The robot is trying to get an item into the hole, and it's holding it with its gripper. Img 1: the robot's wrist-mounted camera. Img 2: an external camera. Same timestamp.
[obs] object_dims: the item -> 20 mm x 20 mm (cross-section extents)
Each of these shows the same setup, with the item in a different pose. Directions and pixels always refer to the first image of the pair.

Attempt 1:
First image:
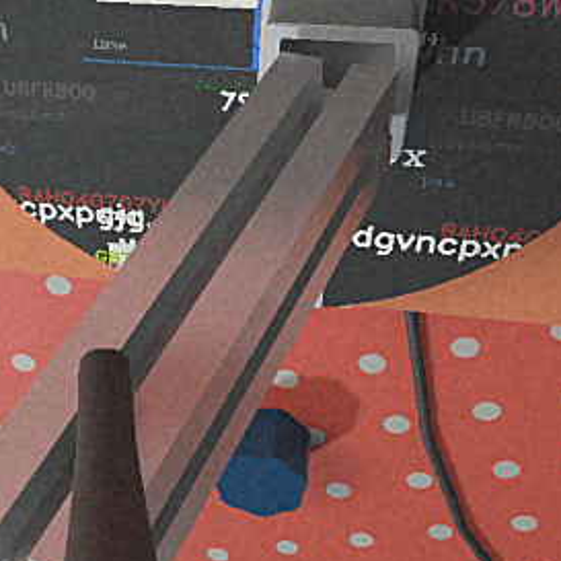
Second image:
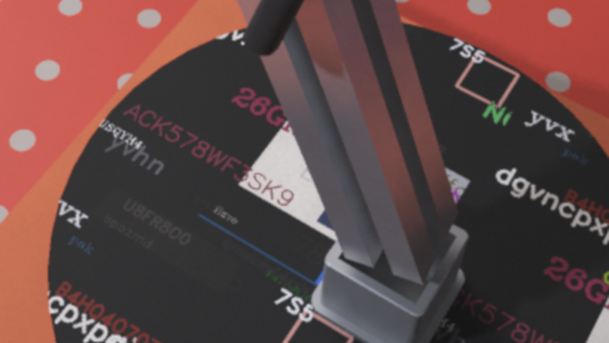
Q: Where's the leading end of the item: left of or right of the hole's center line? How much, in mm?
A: 0 mm

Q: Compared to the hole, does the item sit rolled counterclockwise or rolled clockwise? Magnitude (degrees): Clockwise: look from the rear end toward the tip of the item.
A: Counterclockwise, 3°

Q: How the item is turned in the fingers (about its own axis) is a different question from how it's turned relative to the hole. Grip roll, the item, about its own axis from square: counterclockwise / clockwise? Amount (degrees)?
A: Clockwise, 3°
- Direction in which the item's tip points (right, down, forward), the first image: [0.49, -0.63, 0.60]

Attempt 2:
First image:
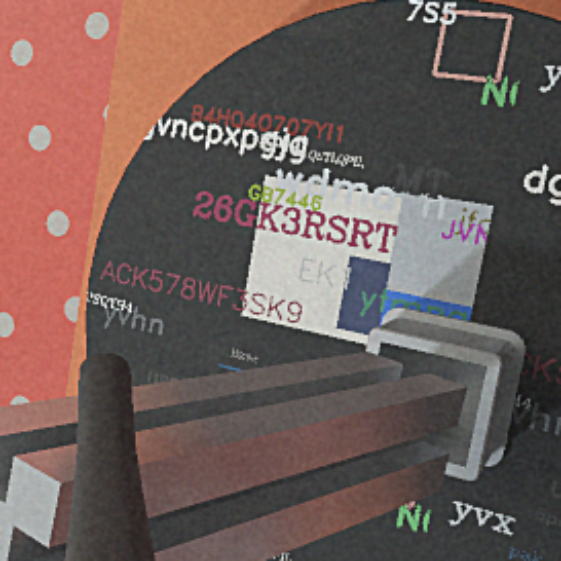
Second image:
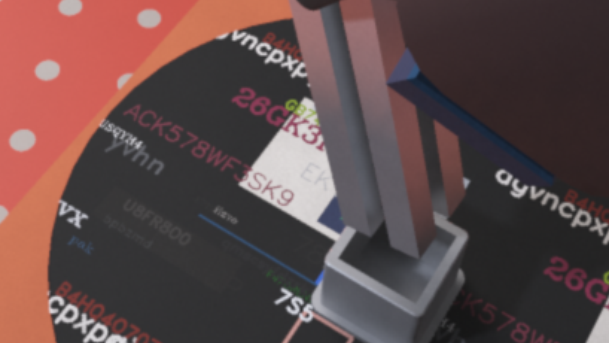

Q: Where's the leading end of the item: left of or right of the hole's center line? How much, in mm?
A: 0 mm

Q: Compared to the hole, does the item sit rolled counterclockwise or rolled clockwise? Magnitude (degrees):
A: Clockwise, 3°

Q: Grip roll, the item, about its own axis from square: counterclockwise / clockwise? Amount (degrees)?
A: Counterclockwise, 1°
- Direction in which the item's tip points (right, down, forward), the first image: [0.68, -0.02, 0.73]

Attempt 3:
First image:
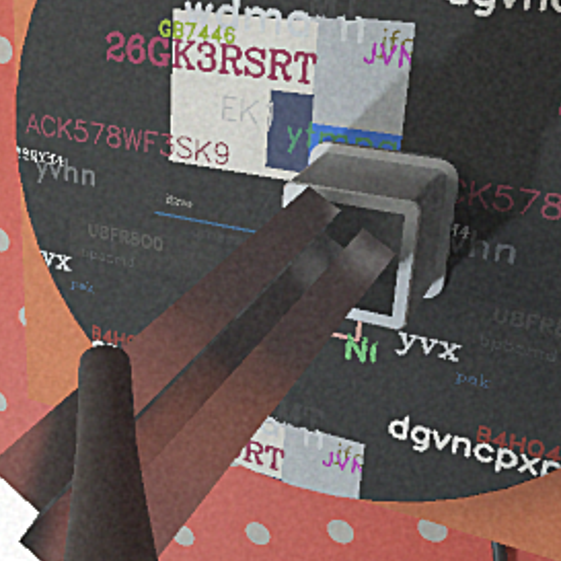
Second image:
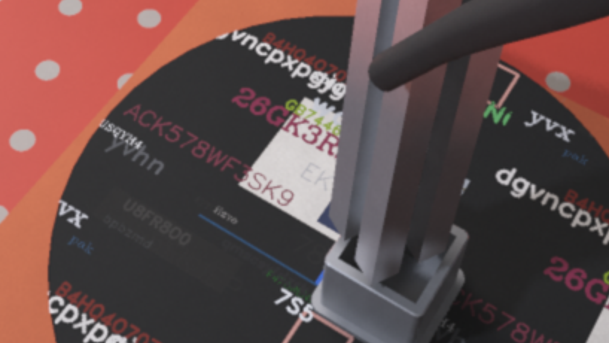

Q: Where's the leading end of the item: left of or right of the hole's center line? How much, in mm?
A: Left, 3 mm

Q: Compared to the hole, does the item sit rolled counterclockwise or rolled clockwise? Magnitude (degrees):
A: Clockwise, 30°

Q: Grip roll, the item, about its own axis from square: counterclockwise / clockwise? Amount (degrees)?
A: Clockwise, 30°
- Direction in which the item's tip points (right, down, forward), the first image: [0.50, -0.36, 0.79]

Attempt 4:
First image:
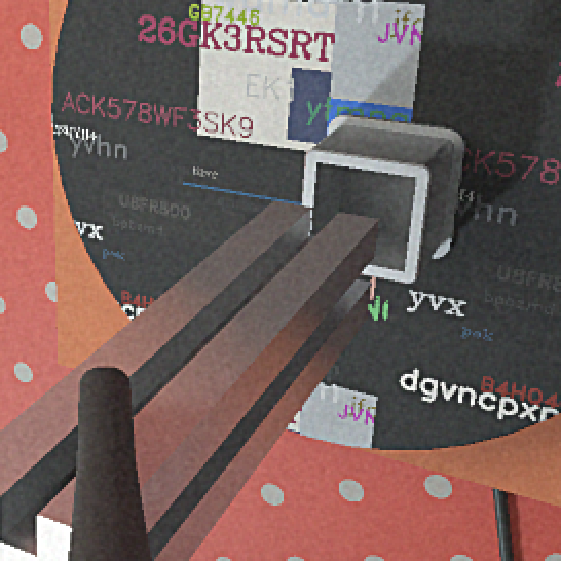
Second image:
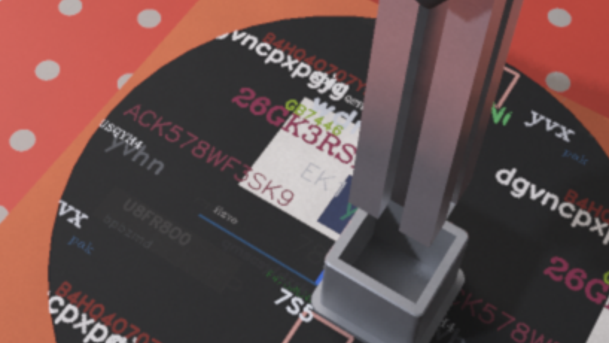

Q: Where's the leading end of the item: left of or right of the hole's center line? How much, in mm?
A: 0 mm

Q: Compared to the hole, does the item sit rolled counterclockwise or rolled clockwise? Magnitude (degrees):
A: 0°

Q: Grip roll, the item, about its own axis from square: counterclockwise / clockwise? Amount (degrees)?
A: 0°
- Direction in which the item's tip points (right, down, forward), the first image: [0.50, -0.36, 0.79]
